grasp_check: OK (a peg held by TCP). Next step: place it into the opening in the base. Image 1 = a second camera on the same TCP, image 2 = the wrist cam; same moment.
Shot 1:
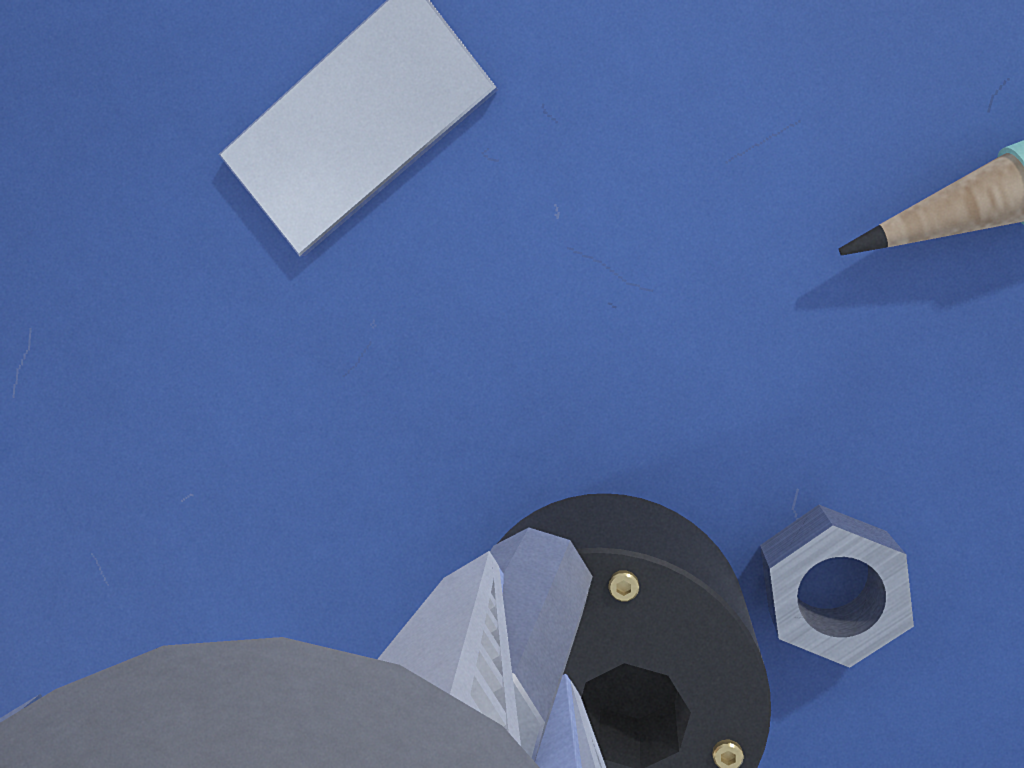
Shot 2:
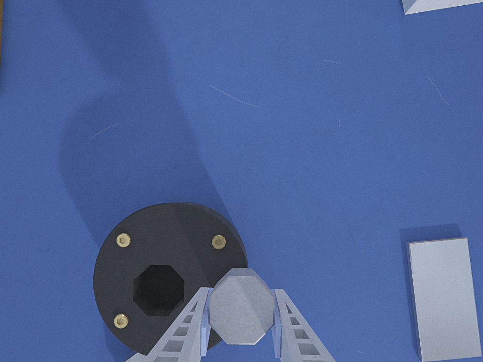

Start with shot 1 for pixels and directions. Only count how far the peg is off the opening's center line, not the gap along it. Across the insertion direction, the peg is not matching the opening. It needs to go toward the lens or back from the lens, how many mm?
Back from the lens, 31.7 mm.
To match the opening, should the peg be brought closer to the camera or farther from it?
Farther
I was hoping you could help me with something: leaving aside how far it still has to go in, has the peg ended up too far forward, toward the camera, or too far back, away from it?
forward
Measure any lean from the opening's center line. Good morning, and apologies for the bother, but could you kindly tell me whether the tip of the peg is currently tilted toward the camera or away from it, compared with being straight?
Toward
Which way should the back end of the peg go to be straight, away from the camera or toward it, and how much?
Toward the camera, 4 degrees.
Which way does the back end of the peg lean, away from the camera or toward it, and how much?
Away from the camera, 4 degrees.
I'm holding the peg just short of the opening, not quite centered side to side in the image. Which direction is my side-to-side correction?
Rightward.
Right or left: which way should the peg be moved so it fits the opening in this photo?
right
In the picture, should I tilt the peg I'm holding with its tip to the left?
Yes
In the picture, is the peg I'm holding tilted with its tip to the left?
No
